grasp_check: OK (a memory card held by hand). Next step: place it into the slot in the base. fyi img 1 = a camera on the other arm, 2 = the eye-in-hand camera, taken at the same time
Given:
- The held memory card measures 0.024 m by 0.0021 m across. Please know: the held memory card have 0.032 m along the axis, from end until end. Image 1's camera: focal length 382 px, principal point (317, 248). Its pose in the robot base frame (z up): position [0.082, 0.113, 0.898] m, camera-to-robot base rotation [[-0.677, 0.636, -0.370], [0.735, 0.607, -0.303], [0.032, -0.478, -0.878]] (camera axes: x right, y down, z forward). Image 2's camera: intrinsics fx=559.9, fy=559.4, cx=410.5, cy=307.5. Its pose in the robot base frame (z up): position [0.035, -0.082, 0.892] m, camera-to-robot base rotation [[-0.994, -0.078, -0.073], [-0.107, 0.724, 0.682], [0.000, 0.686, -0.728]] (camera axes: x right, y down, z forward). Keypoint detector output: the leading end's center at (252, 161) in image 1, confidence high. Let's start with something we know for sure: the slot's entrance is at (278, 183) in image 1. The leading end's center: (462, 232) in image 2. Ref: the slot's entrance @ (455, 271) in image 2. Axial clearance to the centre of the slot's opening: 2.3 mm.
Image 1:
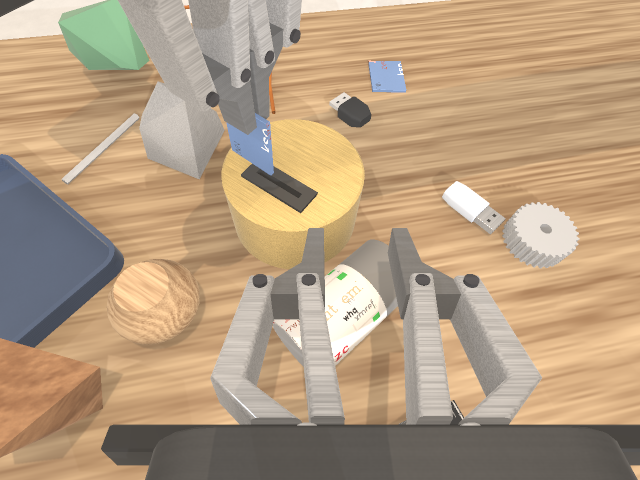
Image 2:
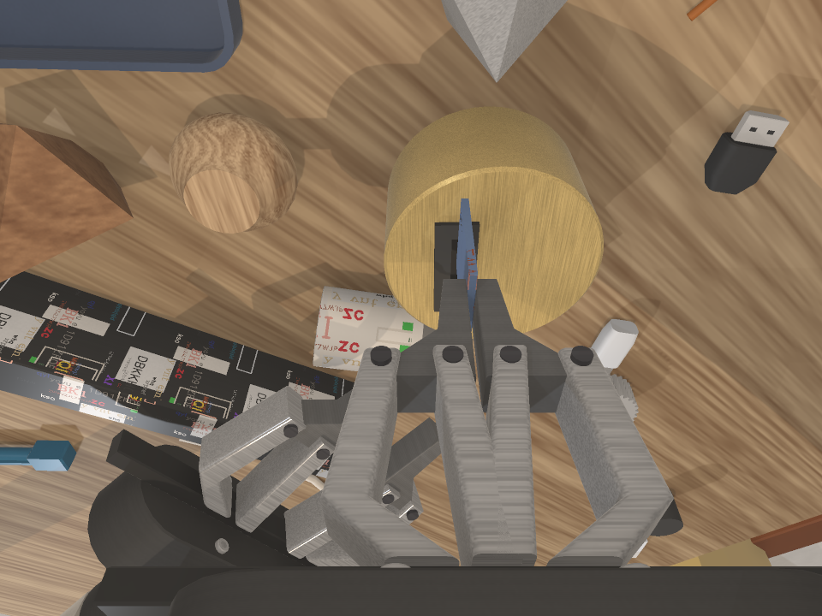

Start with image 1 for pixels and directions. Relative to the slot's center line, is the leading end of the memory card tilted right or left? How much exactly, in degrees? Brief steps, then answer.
Leading end at (252, 161)
10 mm back along its center line: (250, 147)
If it were straight, that would be at (250, 146)
The difference has a component of 0.4 px right
At about 2.25 px/mm, that's 0.4 / 2.25 = 0.2 mm
Its tail end leans asin(0.2 / 10) = 1° that way, so its leading end points left
=> left, 1°
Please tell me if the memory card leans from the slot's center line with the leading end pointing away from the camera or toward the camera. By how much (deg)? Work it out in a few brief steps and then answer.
Leading end at (252, 161)
10 mm back along its center line: (250, 147)
If it were straight, that would be at (250, 146)
The difference has a component of 0.4 px toward the camera
At about 1.67 px/mm, that's 0.4 / 1.67 = 0.2 mm
Its tail end leans asin(0.2 / 10) = 1° that way, so its leading end points away from the camera
=> away, 1°
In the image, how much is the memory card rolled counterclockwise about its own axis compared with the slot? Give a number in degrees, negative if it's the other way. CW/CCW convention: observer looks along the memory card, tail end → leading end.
-1
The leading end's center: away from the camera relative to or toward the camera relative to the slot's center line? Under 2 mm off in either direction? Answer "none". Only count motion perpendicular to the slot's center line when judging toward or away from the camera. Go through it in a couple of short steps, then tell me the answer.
Image 1: leading end at (252, 161), slot at (278, 183)
Image 2: leading end at (462, 232), slot at (455, 271)
Let g be the gap along the axis, d the offset away from image 1's camera, and s the offset to the right in image 1
s ≈ -10.8 mm
In image 1 it looks 10.8 mm out along the axis: 0.62 g + 0.78 d + 0.04 s = 10.8
In image 2 it looks -11.0 mm out along the axis: 0.64 g - 0.48 d + 0.6 s = -11.0
Solving: g = 2.3 mm, d = 12.5 mm
=> away
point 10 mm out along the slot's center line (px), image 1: (277, 169)
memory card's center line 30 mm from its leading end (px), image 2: (469, 305)
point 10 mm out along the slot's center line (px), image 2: (457, 292)
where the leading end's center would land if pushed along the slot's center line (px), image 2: (461, 228)
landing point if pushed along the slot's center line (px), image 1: (253, 164)
